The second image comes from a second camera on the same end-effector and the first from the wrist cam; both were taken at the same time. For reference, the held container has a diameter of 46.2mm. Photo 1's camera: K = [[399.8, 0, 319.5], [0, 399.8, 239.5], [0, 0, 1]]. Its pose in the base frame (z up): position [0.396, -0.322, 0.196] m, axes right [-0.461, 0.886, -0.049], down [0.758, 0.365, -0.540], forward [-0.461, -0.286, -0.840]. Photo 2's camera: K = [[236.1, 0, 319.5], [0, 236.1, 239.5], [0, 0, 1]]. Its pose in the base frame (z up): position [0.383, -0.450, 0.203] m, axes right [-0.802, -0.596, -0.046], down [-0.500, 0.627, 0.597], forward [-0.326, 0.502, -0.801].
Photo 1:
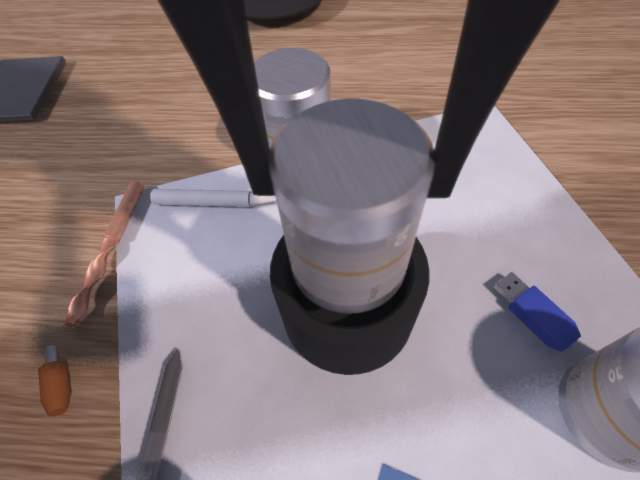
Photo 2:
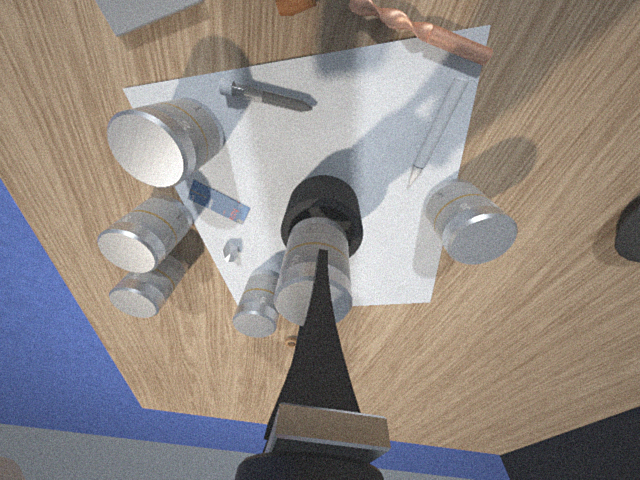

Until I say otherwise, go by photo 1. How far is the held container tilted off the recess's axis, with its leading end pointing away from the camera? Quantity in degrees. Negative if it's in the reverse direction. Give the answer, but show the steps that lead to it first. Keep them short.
If it were straight, the held container would be seen about 30° from end-on
It's seen about 30° from end-on
Its back end leans 30 - 30 = 0°
=> 0
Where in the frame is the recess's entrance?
x=348, y=266
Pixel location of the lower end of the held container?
x=348, y=262
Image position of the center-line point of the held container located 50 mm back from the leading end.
x=350, y=180
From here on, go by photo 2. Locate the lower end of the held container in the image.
x=318, y=240
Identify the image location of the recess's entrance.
x=321, y=235
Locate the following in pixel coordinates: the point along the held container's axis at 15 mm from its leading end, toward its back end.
x=317, y=253
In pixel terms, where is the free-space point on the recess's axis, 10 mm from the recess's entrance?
x=321, y=242
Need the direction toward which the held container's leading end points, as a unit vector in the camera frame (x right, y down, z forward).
[0.05, -0.60, 0.80]
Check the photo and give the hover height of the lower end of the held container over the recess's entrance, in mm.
8.4 mm
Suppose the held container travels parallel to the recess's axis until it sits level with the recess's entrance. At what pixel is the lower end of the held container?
x=318, y=234
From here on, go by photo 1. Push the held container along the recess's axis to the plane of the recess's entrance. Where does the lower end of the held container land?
x=348, y=271
